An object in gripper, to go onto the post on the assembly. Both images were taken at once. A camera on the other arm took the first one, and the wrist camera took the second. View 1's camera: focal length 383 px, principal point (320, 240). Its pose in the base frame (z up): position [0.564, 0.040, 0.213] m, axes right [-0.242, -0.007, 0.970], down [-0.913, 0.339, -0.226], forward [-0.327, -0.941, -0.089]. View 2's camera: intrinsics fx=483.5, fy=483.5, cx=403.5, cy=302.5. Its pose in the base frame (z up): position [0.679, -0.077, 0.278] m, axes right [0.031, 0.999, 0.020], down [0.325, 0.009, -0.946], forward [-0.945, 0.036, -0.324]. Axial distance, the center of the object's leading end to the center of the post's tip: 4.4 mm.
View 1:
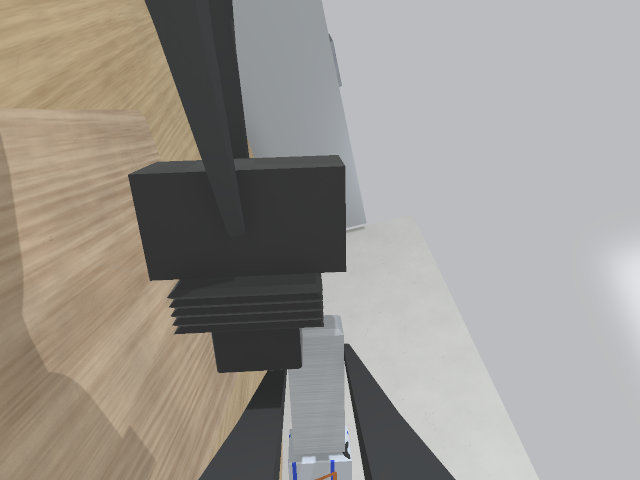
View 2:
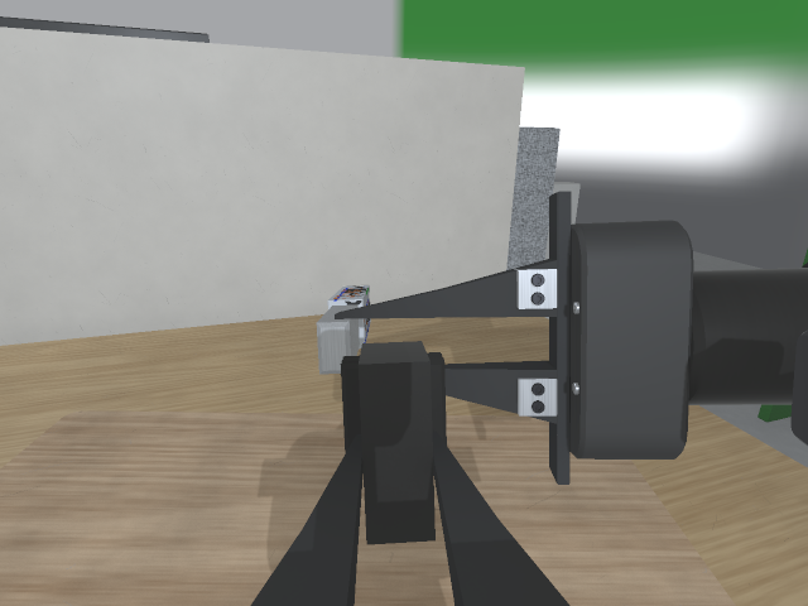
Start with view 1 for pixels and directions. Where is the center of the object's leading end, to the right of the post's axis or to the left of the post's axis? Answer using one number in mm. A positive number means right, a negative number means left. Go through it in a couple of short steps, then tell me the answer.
Leading end at (262, 353), post at (314, 322)
Gap along the axis ≈ 4.4 mm
Pushed straight on, it lands at (263, 363)
Its miss has a component of 53.1 px left
Scale that way ≈ 2.57 px/mm
Offset = 53.1 / 2.57 = 20.7 mm
Final answer: -20.7
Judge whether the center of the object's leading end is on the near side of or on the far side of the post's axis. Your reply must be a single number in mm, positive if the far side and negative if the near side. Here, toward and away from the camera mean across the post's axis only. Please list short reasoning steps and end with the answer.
View 1: leading end at (262, 353), post at (314, 322)
View 2: leading end at (392, 390), post at (333, 349)
Let g be the gap along the axis, d the offset away from view 1's camera, and s the offset to the right in view 1
s ≈ -20.7 mm
In view 1 it looks -9.9 mm out along the axis: 0.85 g + 0.53 d + 0.04 s = -9.9
In view 2 it looks 31.8 mm across the axis (right is positive): -0.83 d - 0.55 s = 31.8
Solving: g = 4.7 mm, d = -24.6 mm
Final answer: -24.6
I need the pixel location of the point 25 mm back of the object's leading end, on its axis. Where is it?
(256, 290)
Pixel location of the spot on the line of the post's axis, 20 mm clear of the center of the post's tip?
(312, 279)
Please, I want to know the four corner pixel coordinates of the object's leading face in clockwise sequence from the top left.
(227, 339), (302, 335), (302, 369), (216, 373)
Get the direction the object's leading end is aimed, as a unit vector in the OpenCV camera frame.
[0.03, 0.94, 0.35]
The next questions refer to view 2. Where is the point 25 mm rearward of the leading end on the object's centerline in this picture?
(394, 409)
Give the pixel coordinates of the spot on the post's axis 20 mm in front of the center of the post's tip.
(328, 359)
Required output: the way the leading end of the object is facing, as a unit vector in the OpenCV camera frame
[-0.05, -0.12, 0.99]
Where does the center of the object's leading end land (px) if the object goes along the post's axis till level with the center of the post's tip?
(392, 387)
